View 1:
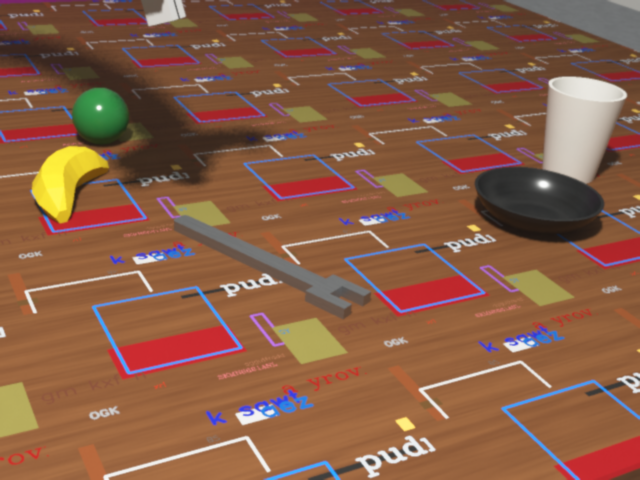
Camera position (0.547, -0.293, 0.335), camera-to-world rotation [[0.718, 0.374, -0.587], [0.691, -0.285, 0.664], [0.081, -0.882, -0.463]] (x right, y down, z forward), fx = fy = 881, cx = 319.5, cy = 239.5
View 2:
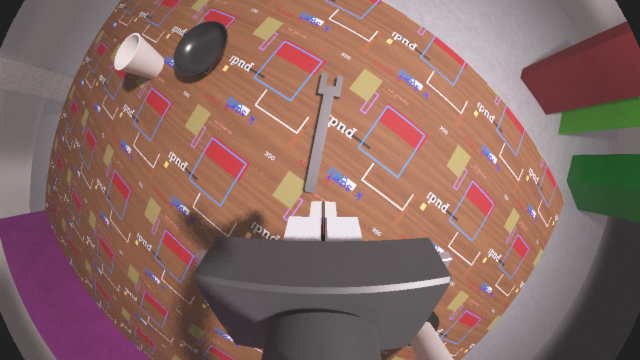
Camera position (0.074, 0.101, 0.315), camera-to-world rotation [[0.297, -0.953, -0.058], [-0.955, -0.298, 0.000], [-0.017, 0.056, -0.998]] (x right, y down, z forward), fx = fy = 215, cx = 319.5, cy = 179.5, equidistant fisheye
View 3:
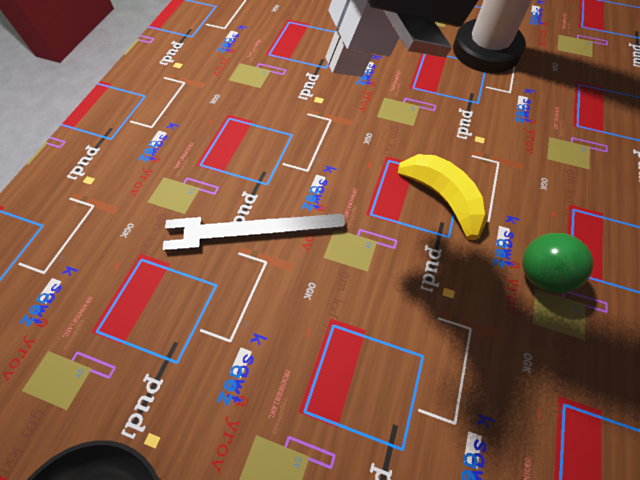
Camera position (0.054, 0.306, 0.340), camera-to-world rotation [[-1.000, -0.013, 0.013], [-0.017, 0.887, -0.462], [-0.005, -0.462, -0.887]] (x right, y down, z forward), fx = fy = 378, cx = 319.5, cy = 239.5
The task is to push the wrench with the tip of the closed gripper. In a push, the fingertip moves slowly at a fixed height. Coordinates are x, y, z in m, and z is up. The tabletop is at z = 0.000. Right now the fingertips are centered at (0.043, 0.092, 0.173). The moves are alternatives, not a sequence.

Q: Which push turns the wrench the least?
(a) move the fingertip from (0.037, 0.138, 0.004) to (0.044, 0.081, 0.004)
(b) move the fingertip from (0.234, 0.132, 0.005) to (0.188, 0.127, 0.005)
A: (b)
